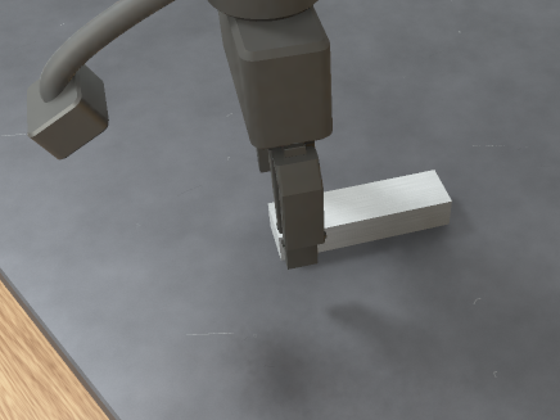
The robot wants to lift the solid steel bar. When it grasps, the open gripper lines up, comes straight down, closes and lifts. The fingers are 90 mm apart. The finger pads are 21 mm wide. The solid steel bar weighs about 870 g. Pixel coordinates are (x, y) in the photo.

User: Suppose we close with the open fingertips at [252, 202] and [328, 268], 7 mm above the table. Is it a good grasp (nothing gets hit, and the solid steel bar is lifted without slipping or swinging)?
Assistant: No
